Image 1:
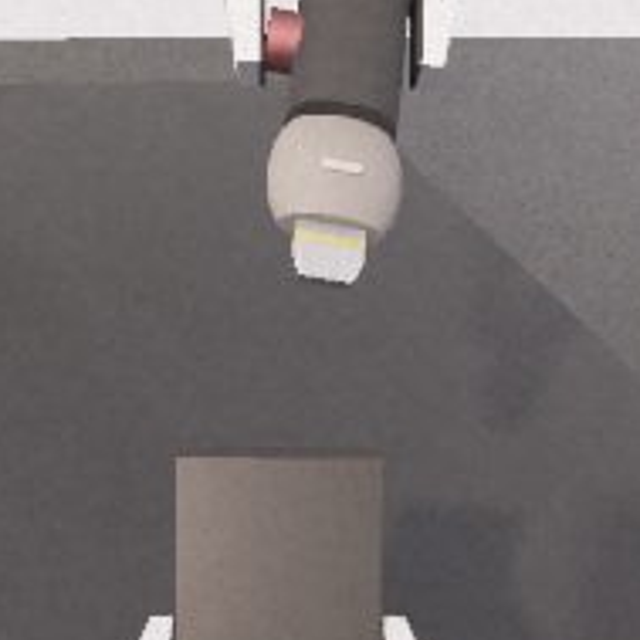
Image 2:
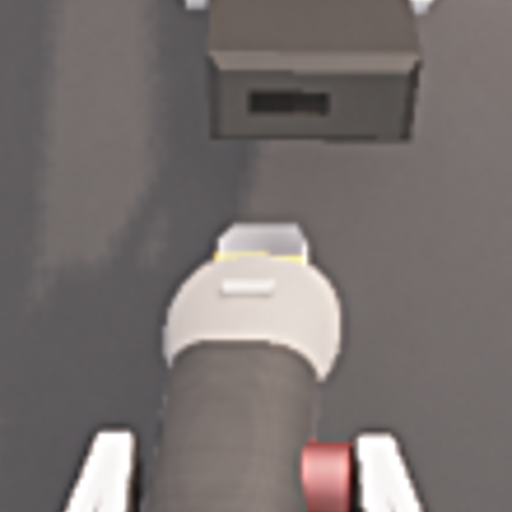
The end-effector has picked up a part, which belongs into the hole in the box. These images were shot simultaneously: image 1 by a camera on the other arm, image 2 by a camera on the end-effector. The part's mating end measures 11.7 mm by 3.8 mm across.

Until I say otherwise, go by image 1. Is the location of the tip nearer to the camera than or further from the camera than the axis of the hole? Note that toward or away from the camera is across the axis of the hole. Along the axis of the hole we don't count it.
Further
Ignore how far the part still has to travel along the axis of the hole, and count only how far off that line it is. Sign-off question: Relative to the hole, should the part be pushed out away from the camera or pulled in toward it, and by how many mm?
In toward the camera, 2.8 mm
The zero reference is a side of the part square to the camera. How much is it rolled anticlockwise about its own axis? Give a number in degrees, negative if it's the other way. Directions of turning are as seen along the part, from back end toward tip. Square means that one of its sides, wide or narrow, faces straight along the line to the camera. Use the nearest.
7
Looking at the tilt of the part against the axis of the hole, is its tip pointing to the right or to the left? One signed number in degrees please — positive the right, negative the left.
-6
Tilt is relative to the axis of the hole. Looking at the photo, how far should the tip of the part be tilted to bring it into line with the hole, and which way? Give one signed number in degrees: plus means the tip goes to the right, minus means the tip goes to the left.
6°
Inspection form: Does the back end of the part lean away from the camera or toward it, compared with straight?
The back end leans 8° away from the camera.
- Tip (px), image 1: (324, 282)
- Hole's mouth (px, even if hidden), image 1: (302, 450)
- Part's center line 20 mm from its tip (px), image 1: (336, 165)
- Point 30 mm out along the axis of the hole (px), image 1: (303, 262)
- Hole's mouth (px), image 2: (288, 103)
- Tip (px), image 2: (265, 233)
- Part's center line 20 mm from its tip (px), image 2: (250, 347)
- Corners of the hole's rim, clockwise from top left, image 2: (248, 91), (328, 92), (327, 115), (248, 114)
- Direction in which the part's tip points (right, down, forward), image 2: [0.09, -0.80, 0.60]
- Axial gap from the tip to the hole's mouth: 27.7 mm
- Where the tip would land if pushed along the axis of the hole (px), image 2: (264, 118)
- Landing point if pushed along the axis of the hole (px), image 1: (322, 452)
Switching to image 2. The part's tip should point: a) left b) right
a
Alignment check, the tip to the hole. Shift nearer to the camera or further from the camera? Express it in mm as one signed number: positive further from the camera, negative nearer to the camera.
-2.5
